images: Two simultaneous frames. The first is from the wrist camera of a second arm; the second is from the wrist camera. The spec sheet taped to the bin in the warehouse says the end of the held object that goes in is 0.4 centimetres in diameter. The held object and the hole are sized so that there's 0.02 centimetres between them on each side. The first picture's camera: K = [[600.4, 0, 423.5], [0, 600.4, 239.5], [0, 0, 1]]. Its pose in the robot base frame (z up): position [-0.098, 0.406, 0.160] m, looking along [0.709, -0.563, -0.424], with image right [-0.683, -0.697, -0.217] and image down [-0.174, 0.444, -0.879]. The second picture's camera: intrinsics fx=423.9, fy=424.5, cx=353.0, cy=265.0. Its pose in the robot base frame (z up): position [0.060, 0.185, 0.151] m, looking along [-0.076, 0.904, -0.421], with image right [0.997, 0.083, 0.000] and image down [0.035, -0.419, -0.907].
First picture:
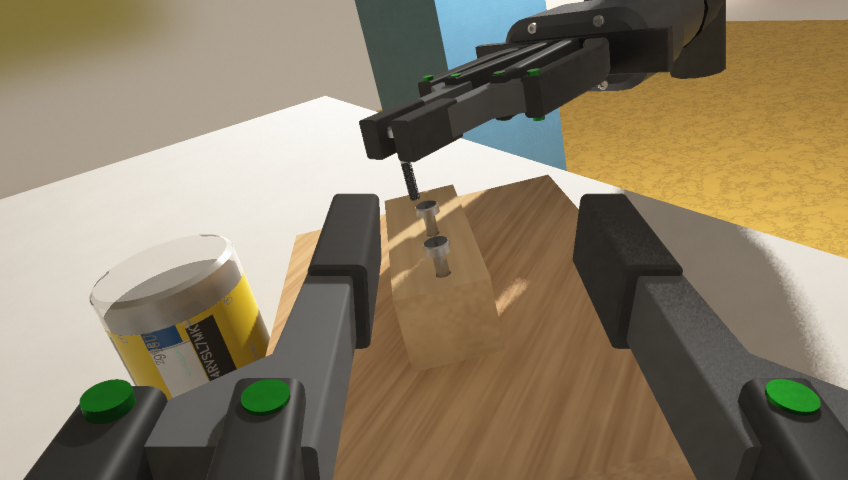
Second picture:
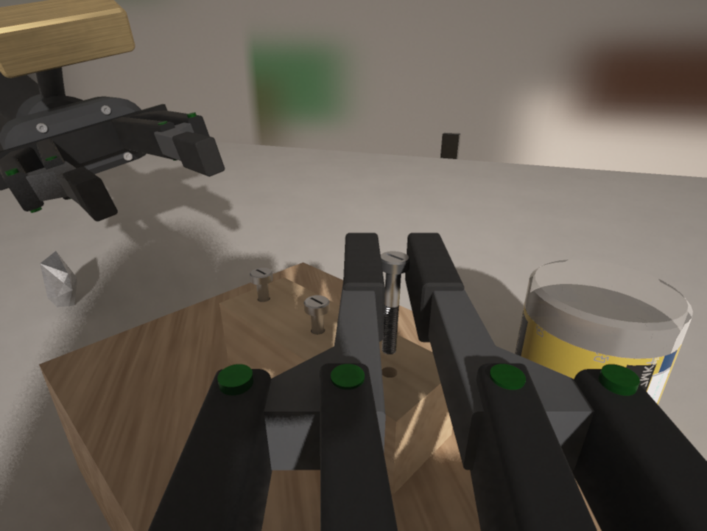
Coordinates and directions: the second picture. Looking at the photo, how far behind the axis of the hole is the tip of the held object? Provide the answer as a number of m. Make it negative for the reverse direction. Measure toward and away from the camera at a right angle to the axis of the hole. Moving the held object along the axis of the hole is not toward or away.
0.0045

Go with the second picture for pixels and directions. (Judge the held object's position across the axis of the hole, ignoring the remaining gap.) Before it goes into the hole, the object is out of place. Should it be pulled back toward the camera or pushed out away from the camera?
Pulled back

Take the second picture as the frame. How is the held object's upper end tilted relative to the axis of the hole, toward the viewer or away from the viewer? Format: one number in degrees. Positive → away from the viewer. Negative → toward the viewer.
0

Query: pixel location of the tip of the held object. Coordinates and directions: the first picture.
[415, 198]

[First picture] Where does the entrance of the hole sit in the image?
[425, 202]

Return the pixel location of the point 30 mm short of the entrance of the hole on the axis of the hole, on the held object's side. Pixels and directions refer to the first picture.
[406, 124]

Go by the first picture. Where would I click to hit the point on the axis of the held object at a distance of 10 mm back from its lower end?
[408, 173]

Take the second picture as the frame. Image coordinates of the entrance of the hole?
[389, 372]

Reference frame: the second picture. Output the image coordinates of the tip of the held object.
[388, 350]

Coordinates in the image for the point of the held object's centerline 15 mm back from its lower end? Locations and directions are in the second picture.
[391, 302]

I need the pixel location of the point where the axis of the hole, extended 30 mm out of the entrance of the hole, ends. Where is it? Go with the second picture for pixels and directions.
[393, 269]

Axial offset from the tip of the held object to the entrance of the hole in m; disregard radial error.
0.0036 m

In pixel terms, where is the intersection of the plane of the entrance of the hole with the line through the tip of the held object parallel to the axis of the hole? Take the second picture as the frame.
[388, 361]

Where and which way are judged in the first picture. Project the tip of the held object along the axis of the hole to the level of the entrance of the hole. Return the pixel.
[417, 207]
